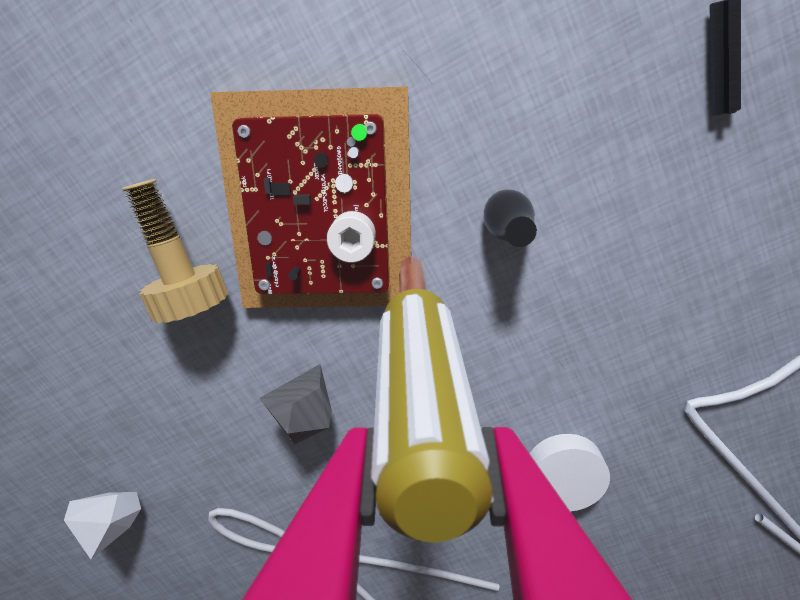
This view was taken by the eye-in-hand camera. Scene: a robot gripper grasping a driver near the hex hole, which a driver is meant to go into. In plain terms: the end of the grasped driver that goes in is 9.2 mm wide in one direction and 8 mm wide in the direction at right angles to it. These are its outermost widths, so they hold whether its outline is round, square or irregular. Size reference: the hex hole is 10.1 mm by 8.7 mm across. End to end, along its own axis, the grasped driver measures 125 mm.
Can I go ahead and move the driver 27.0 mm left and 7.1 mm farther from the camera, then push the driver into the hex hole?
Not yet. Tilt the driver's back end 2° left, pivoting on its leading end. Then make that move, and guide it straight in.
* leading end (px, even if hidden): [410, 266]
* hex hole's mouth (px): [350, 240]
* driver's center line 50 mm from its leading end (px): [416, 319]
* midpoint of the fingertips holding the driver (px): [430, 432]
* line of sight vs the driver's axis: 18°
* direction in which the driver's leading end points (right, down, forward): [-0.01, -0.37, 0.93]
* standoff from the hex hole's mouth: 37.9 mm
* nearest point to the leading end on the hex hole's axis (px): [338, 266]
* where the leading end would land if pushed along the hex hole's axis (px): [411, 240]
